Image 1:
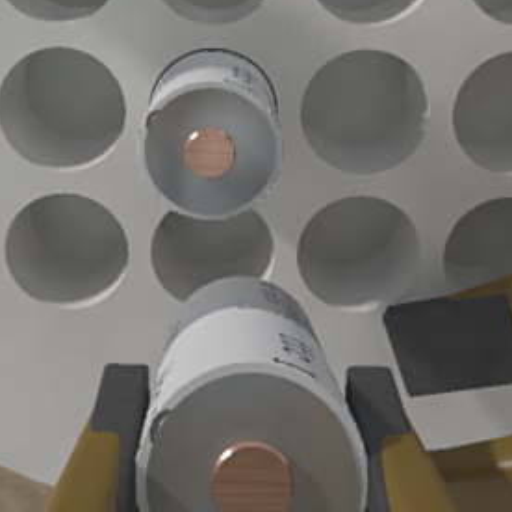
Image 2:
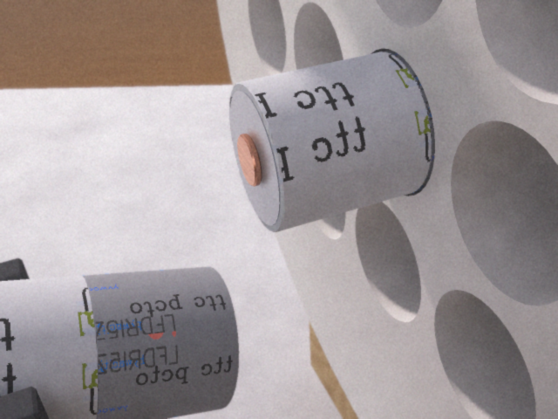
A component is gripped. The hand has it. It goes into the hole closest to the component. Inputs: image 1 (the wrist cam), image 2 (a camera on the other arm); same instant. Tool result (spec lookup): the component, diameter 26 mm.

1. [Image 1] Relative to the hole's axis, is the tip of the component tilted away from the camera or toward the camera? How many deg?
Away, 16 deg

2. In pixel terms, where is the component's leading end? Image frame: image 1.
(240, 353)

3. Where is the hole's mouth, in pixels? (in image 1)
(212, 253)

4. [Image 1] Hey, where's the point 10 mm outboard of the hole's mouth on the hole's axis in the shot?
(211, 274)

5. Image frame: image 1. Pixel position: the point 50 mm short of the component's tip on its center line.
(251, 481)

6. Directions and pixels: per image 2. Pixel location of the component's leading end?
(214, 336)

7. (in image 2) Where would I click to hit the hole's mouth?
(385, 259)

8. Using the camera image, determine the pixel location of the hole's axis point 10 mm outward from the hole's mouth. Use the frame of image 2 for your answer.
(342, 273)

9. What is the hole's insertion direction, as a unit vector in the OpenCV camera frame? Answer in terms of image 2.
[0.92, -0.26, 0.28]

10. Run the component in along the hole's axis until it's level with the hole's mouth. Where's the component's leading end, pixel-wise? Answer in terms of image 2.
(399, 275)

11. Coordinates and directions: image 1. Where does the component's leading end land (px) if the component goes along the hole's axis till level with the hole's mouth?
(238, 253)

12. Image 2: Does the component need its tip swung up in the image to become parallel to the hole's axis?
Yes

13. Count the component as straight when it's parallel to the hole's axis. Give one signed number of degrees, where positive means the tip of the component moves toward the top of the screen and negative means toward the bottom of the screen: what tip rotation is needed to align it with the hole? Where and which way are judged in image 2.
11
